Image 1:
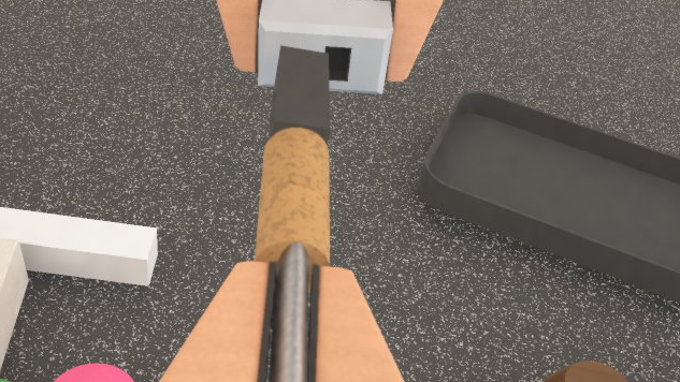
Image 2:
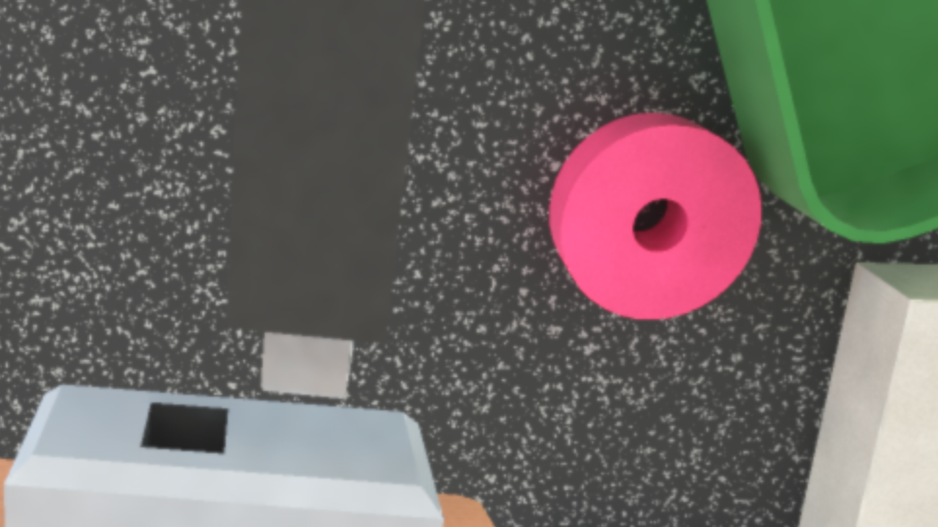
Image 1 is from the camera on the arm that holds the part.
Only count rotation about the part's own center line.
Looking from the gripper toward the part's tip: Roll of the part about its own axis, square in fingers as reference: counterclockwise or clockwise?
Clockwise
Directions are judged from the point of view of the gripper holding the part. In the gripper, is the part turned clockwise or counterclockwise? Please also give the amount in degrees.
6° clockwise
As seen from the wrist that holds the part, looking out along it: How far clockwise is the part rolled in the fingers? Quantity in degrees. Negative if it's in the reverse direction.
6
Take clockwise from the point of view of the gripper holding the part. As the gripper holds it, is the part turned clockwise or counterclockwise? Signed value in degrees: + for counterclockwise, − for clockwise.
-6
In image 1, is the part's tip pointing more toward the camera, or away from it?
Away
